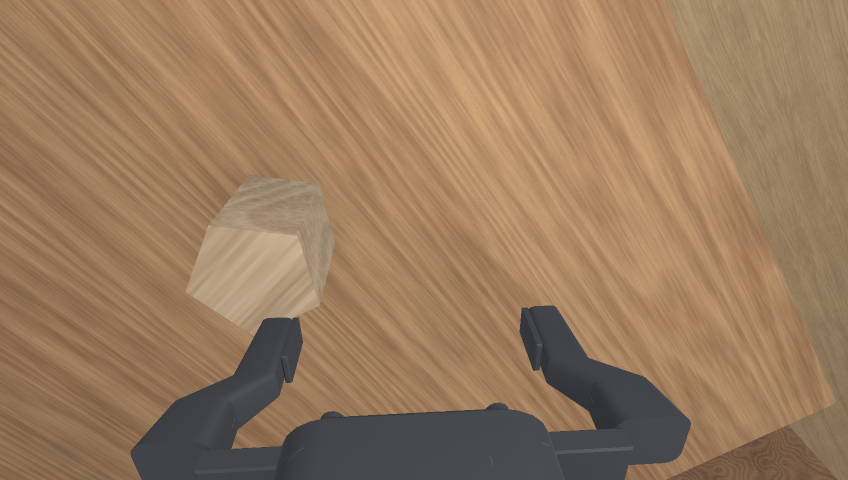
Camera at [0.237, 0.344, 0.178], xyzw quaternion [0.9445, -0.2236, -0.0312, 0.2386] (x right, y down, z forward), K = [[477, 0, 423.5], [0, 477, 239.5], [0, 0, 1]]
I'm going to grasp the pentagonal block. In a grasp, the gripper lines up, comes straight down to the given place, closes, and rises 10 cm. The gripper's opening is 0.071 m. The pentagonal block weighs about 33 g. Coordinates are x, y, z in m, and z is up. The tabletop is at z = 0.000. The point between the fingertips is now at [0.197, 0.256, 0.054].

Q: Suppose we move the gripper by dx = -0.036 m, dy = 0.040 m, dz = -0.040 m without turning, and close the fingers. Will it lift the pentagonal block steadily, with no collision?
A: Yes.

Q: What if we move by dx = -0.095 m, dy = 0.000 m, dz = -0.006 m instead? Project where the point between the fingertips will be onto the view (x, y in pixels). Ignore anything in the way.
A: [179, 411]
